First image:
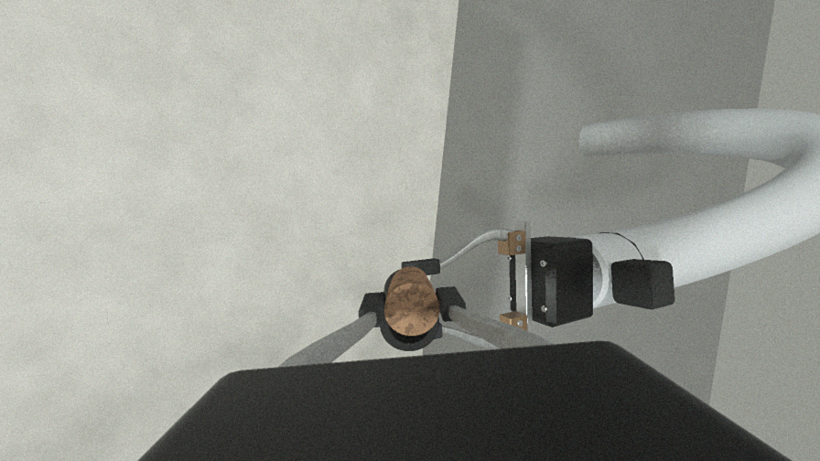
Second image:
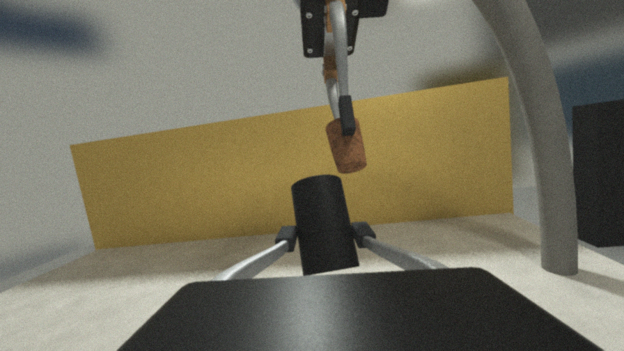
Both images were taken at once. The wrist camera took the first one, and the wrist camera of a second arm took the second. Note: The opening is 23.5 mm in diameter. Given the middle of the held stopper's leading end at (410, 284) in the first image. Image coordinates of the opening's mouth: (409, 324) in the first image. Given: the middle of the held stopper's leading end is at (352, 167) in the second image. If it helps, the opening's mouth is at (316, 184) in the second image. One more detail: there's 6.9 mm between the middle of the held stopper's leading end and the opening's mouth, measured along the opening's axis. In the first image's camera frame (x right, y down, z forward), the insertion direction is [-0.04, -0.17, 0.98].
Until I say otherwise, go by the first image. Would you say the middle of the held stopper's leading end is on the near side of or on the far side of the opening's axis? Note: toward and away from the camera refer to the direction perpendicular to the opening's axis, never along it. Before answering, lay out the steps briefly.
The first image: leading end at (410, 284), opening at (409, 324)
The second image: leading end at (352, 167), opening at (316, 184)
Let g be the gap along the axis, d the offset away from the first image's camera, and s the offset to the right in the first image
s ≈ 2.0 mm
In the first image it looks -20.0 mm out along the axis: 0.43 g + 0.9 d - 0.01 s = -20.0
In the second image it looks 6.6 mm out along the axis: 0.95 g + 0.02 d + 0.32 s = 6.6
Solving: g = 6.8 mm, d = -25.5 mm
Answer: Near side
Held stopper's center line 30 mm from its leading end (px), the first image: (411, 307)
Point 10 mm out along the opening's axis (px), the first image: (410, 332)
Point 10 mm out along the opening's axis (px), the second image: (313, 170)
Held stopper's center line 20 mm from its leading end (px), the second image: (345, 141)
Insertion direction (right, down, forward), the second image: [0.16, 0.92, -0.36]
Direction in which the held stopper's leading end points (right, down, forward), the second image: [0.17, 0.92, -0.36]
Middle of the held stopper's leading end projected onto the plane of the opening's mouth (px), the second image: (354, 177)
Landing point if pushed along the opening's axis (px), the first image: (409, 280)

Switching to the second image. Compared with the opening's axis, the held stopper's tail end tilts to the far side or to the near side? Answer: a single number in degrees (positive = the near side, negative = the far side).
0
